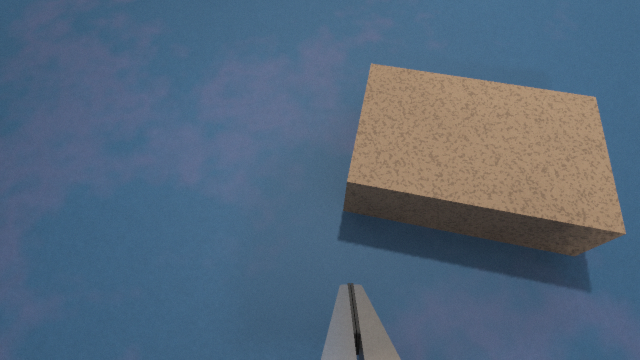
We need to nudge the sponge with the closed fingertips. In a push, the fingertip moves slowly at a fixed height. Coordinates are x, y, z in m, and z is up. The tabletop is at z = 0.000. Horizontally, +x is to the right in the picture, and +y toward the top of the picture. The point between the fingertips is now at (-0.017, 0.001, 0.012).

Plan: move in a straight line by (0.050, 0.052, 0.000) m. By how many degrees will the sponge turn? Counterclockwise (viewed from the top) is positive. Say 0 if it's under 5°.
0

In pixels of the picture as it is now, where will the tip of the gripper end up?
(465, 162)

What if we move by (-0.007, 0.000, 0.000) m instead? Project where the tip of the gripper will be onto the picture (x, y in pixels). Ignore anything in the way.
(329, 292)

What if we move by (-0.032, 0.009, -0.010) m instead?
(263, 273)

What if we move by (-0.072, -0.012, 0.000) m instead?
(131, 331)

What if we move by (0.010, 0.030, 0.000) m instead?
(372, 213)
